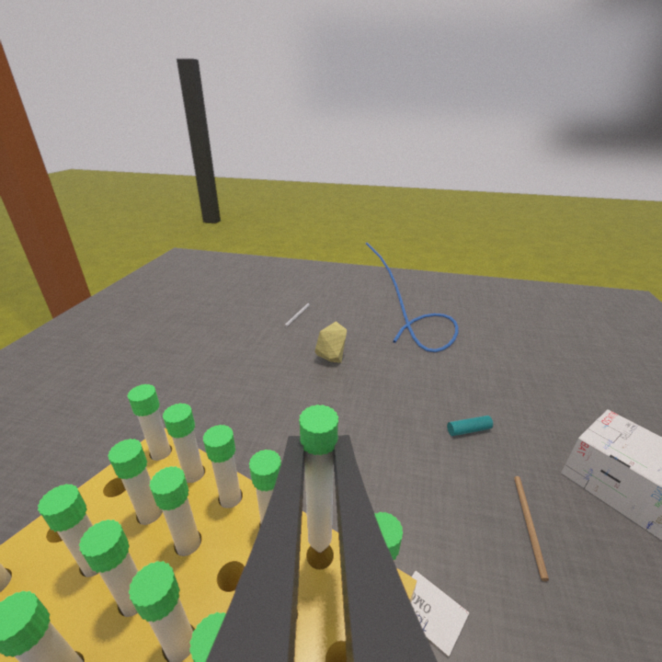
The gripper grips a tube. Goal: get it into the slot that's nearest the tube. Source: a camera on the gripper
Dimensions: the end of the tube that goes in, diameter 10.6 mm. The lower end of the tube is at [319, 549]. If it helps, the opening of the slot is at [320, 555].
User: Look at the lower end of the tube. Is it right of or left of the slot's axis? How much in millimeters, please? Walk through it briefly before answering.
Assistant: Bottom at [319, 549], slot at [320, 555]
Gap along the axis ≈ 3.3 mm
Pushed straight in, it lands at [319, 553]
Its miss has a component of 0.2 px left
Scale that way ≈ 2.19 px/mm
Offset = 0.2 / 2.19 = 0.1 mm
Answer: Left, 0.1 mm
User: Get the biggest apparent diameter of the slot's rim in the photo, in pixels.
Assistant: 29 px
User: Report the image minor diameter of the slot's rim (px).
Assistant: 28 px
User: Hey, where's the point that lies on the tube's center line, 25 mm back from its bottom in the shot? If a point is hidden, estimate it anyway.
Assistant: [319, 516]
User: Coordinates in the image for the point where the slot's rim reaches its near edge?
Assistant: [320, 569]
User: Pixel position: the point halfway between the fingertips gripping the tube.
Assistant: [319, 447]
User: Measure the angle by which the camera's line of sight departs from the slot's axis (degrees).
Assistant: 28 degrees
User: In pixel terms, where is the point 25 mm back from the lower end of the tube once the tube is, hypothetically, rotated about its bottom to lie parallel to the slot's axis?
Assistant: [319, 516]
